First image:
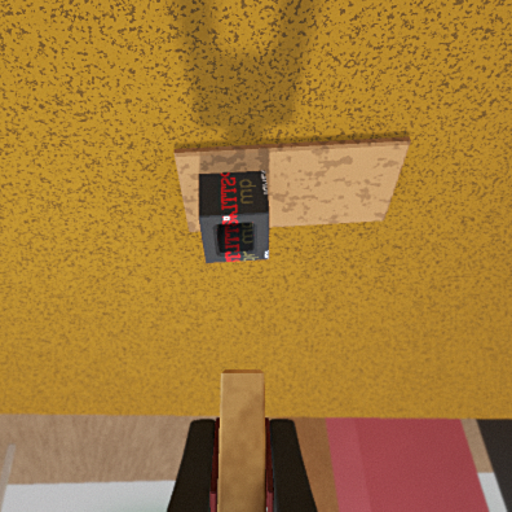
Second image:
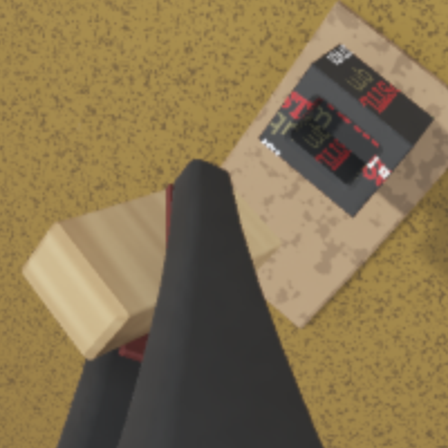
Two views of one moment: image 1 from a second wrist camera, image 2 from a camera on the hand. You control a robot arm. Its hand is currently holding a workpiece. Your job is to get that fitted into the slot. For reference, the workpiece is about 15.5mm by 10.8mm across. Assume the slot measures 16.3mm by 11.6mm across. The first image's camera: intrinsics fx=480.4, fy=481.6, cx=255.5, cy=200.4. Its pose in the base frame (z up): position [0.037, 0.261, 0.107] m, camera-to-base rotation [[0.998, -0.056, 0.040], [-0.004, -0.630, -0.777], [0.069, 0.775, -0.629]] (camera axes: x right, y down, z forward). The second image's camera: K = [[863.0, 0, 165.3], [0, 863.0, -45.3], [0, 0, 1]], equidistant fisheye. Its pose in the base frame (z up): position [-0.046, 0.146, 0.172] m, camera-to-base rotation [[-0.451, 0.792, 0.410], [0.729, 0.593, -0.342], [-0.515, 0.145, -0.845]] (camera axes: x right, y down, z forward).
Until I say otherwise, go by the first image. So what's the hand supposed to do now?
Tilt the workpiece's back end 3 deg right and 11 deg closer to the camera, pivoting on its tip. Move the workpiece 1 mm closer to the camera. Then guide it straight in.
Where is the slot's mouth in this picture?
[235, 240]
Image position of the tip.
[242, 373]
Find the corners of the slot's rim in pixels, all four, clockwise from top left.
[215, 225], [253, 223], [254, 253], [219, 255]
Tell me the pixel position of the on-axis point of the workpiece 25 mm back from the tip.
[242, 484]
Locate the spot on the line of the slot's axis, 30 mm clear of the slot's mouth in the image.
[240, 330]
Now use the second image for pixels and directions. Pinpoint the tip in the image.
[234, 227]
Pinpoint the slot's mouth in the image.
[332, 143]
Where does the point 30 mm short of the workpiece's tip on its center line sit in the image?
[107, 279]
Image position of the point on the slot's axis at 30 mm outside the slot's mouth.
[269, 202]
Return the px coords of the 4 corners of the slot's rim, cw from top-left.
[316, 96], [380, 148], [347, 188], [286, 137]
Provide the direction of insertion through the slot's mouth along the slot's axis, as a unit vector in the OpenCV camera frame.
[0.51, -0.14, 0.85]
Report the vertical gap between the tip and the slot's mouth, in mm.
42 mm
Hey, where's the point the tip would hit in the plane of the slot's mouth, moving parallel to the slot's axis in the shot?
[328, 140]
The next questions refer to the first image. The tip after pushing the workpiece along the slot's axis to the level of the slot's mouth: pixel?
[235, 241]
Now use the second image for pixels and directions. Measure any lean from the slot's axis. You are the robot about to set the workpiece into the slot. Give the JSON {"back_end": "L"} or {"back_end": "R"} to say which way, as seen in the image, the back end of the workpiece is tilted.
{"back_end": "L"}
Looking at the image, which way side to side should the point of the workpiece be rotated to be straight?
Left
